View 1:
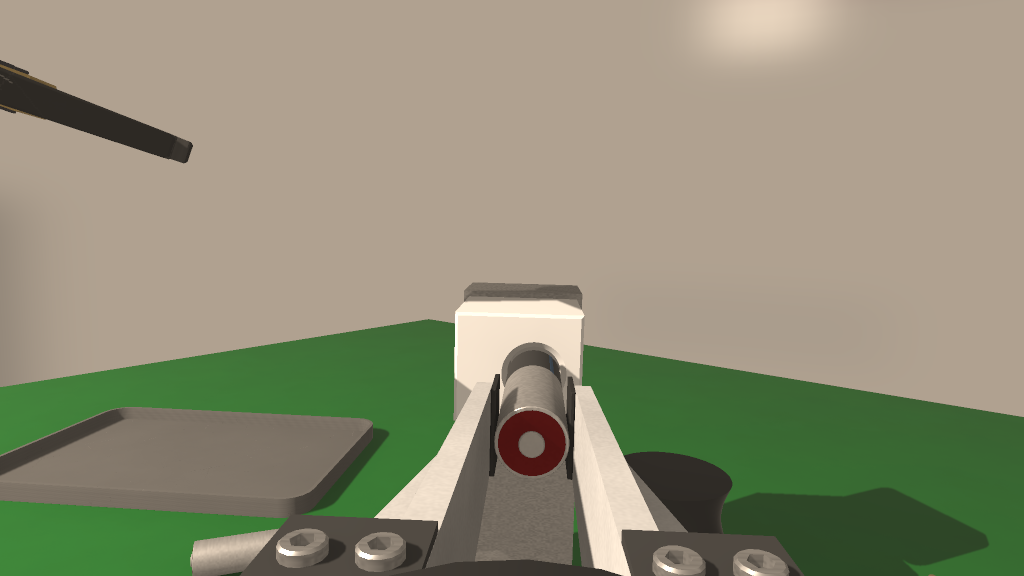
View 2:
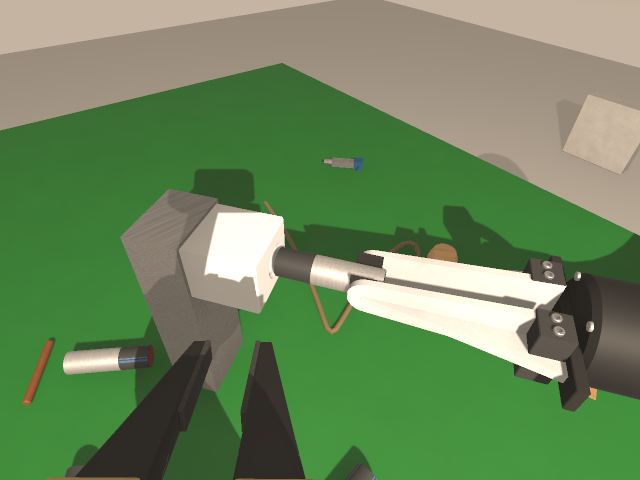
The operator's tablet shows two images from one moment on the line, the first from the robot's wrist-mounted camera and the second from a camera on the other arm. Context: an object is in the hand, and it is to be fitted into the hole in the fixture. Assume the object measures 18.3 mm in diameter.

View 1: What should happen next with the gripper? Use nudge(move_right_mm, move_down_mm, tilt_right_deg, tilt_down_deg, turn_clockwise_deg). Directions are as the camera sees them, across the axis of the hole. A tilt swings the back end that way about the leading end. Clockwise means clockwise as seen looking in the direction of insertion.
nudge(0.0, 0.0, 0, 0, 0)
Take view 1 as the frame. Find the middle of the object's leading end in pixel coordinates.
(533, 375)
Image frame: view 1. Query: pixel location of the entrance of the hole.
(533, 374)
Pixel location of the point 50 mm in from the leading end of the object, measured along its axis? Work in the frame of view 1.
(532, 423)
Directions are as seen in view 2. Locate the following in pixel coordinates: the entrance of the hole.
(275, 260)
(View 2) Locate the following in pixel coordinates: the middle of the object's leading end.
(278, 261)
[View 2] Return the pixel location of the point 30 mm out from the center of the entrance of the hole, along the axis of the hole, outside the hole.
(322, 271)
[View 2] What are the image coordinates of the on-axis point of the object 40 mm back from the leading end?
(341, 275)
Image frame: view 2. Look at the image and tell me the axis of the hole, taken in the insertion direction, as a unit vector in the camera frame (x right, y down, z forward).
[-0.96, -0.20, 0.20]
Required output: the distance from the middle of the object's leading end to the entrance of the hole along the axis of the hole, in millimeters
2.0 mm
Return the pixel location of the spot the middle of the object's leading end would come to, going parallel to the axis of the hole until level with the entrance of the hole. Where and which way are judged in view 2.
(275, 260)
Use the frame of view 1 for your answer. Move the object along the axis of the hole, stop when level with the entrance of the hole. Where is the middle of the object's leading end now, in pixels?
(533, 374)
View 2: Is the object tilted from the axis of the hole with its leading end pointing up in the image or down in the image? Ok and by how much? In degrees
0°
